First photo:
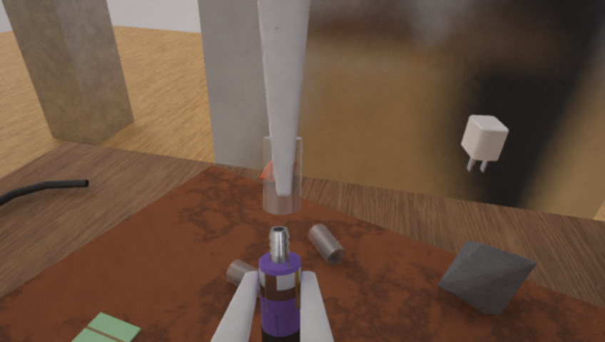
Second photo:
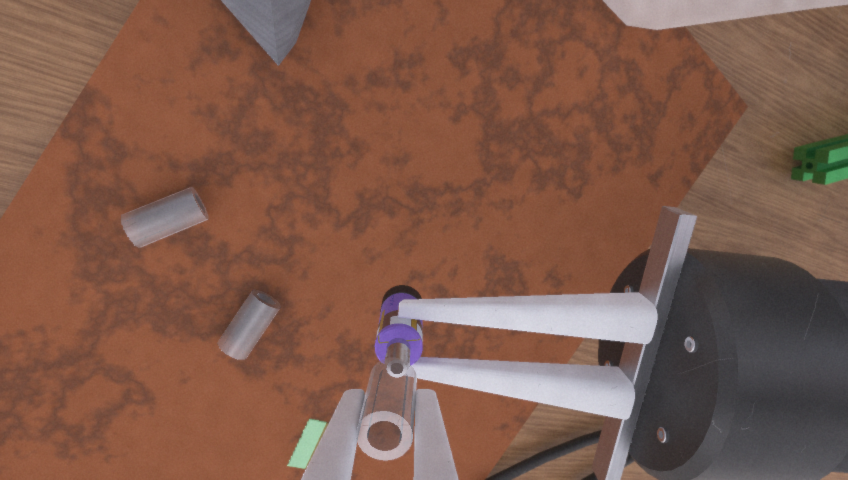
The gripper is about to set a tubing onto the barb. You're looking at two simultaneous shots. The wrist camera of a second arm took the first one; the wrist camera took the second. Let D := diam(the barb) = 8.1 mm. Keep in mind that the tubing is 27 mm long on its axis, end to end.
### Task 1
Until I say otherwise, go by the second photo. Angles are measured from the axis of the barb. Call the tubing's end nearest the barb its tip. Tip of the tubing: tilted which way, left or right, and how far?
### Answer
2° to the right

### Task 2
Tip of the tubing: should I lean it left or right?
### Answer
Left.

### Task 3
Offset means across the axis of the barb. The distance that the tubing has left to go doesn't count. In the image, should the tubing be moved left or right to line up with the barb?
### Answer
Right

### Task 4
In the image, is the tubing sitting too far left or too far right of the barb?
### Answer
Left

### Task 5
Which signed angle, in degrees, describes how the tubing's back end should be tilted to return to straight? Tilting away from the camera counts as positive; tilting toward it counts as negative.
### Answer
+2°

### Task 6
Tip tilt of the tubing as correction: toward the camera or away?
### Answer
As correction, the tip should be tilted 2° toward the camera.

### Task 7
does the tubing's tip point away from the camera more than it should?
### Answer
yes

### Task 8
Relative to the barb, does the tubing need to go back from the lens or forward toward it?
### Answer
Back from the lens, 1.4 mm.
